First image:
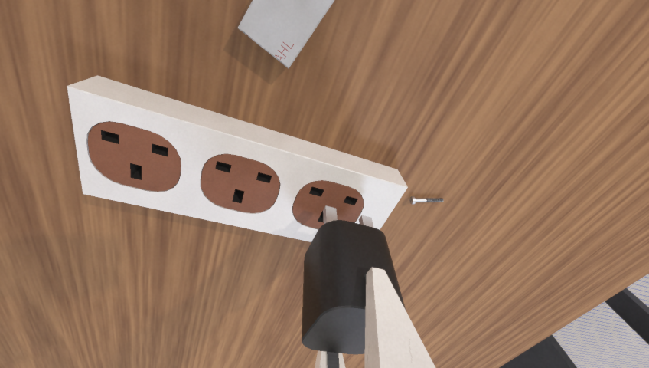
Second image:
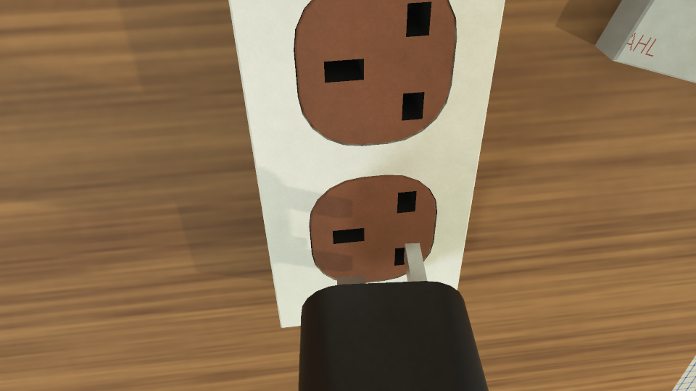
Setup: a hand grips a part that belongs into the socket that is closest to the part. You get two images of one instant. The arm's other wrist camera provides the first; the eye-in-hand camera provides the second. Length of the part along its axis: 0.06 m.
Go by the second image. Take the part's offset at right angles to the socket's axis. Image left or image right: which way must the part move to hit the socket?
Image right
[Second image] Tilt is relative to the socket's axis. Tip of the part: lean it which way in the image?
Left
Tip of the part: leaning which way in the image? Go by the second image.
Right
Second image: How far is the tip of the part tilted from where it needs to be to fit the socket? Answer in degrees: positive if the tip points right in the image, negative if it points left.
+5°
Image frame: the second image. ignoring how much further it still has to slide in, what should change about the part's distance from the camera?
make it closer
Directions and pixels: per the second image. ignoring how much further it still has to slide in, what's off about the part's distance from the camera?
it's too far
